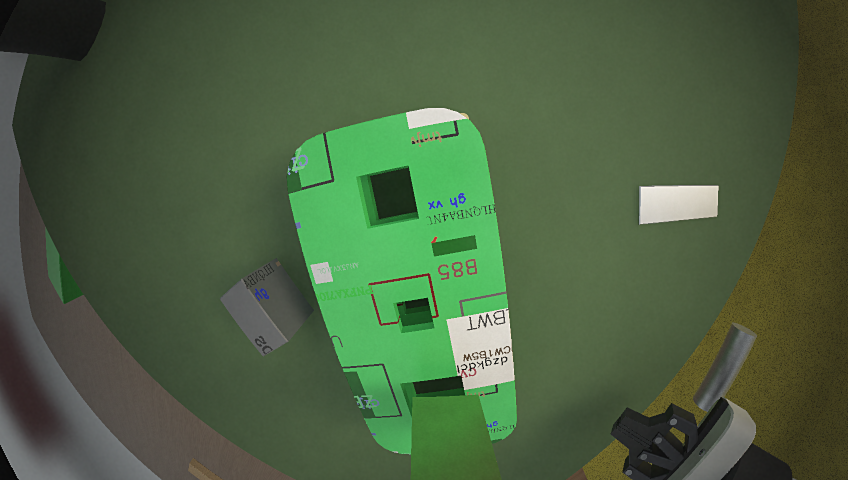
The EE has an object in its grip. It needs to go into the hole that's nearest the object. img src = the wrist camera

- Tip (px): (445, 419)
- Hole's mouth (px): (436, 401)
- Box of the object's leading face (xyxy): [412, 394, 478, 439]
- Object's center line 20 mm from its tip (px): (448, 451)
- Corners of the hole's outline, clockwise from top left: (399, 383), (461, 375), (469, 416), (413, 423)
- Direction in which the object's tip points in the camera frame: [-0.05, -0.18, 0.98]
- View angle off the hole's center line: 44°
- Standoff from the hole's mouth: 12.9 mm
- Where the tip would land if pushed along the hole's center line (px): (444, 400)
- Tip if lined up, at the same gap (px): (436, 420)
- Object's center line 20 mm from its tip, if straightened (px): (446, 452)

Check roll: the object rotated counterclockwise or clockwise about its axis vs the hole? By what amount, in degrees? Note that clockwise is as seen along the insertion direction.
Clockwise, 11°

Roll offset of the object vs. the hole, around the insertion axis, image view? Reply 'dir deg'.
cw 11

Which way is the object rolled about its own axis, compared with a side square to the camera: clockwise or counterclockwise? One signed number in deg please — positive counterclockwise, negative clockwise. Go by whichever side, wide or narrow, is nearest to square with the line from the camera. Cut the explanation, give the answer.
-5

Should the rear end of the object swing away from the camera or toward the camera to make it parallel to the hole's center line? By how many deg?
Away, 3°

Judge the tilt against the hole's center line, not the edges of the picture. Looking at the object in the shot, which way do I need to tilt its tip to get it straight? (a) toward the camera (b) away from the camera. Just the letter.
a

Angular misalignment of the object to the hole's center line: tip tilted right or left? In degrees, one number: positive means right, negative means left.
-3
